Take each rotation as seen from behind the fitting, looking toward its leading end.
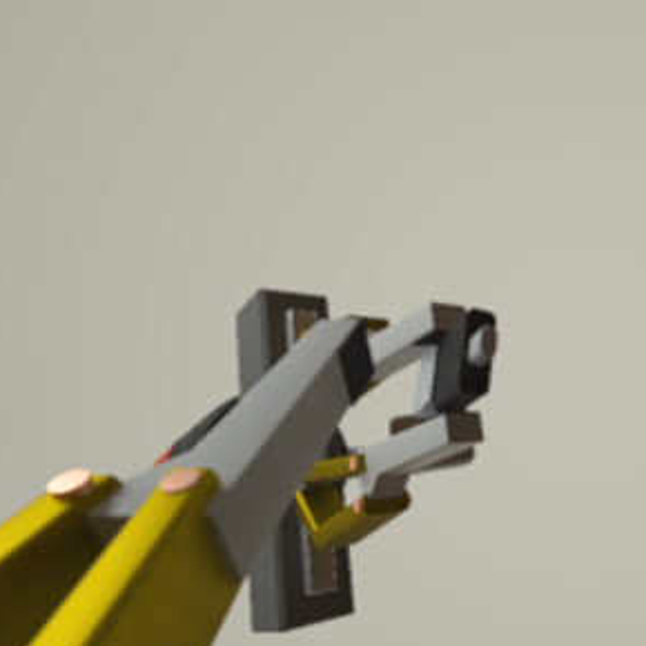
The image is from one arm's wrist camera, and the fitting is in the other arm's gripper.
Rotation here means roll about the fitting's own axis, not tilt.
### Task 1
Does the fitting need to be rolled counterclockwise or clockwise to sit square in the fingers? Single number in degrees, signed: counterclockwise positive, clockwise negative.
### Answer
-14

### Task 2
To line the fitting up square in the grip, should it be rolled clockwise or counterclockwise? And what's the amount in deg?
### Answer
clockwise, 14°
